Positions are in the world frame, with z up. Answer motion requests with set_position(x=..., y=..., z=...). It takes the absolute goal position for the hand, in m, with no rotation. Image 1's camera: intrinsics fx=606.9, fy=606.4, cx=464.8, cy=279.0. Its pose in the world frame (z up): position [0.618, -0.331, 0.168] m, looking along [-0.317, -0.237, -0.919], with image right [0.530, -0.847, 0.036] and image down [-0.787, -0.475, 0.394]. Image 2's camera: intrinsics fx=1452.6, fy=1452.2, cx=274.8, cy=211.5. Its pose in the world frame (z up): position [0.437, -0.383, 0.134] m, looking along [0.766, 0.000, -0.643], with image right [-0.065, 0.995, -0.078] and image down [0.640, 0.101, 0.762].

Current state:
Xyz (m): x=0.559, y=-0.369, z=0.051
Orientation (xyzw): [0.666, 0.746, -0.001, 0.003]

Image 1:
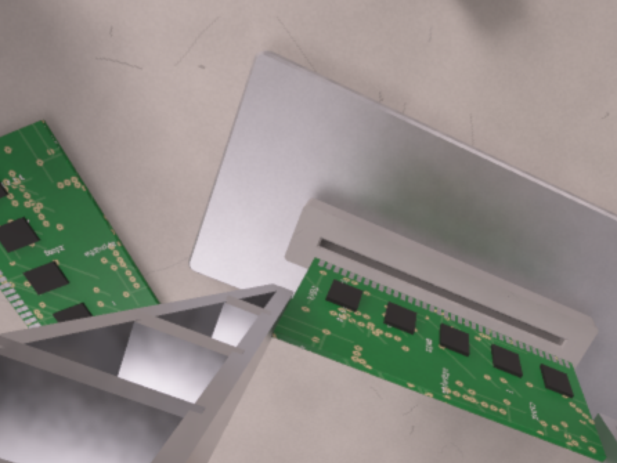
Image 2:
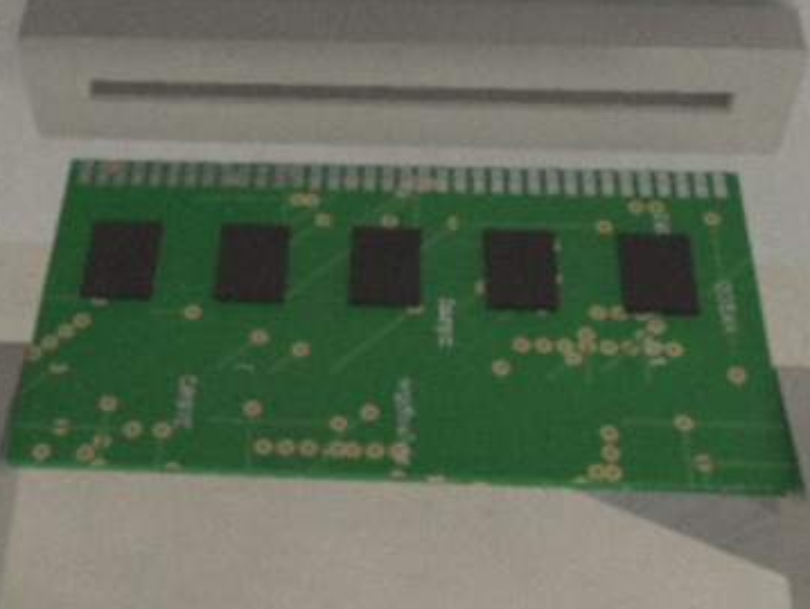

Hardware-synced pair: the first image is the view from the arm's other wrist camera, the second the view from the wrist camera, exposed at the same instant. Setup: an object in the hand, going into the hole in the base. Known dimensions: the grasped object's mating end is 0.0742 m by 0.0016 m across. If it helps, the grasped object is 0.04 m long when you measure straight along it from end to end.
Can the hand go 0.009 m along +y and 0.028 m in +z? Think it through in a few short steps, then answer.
Now at x=0.559, y=-0.369, z=0.051
Move by x=0.000, y=0.009, z=0.028
x: 0.559 + 0.000 = 0.559
y: -0.369 + 0.009 = -0.360
z: 0.051 + 0.028 = 0.079
Answer: set_position(x=0.559, y=-0.360, z=0.079)
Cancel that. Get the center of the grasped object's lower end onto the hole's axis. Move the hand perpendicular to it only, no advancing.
set_position(x=0.559, y=-0.369, z=0.051)
